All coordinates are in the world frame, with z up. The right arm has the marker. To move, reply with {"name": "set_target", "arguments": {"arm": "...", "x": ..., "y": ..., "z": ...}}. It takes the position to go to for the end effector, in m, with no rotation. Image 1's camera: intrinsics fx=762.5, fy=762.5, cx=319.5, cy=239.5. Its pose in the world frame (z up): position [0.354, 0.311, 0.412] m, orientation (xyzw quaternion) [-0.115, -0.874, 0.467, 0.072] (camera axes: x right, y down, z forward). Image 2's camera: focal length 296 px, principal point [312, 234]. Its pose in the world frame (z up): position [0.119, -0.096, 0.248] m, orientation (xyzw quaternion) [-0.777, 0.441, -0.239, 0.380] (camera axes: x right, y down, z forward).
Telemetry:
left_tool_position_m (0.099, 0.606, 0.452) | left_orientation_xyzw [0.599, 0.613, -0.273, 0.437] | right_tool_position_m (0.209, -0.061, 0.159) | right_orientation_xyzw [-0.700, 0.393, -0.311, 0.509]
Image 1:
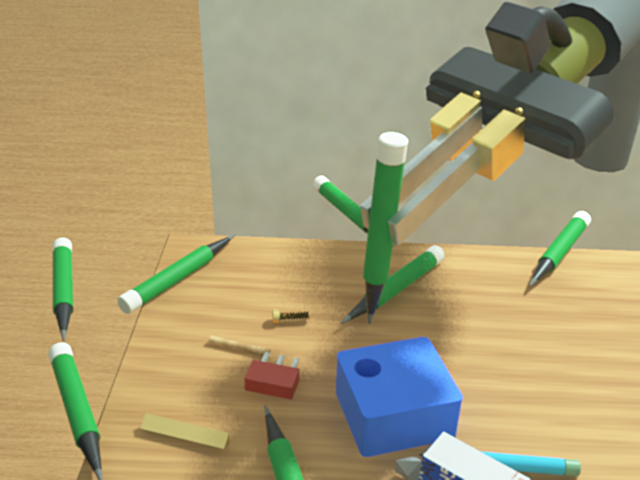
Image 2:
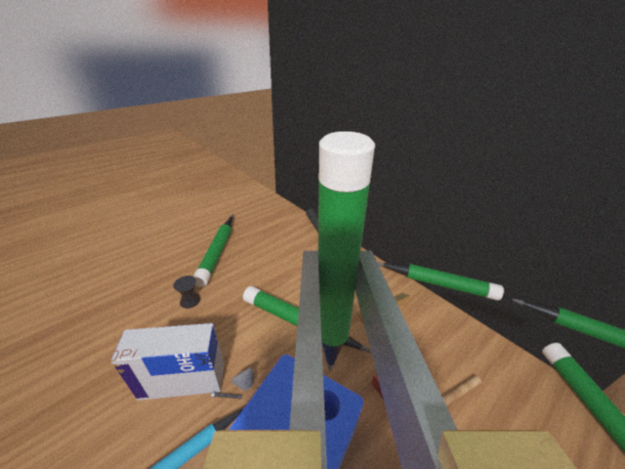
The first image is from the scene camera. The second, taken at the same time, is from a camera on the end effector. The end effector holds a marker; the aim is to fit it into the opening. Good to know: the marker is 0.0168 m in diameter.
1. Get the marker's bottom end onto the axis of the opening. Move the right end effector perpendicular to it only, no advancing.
{"name": "set_target", "arguments": {"arm": "right", "x": 0.208, "y": -0.062, "z": 0.159}}
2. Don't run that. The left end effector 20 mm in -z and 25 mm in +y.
{"name": "set_target", "arguments": {"arm": "left", "x": 0.099, "y": 0.631, "z": 0.432}}
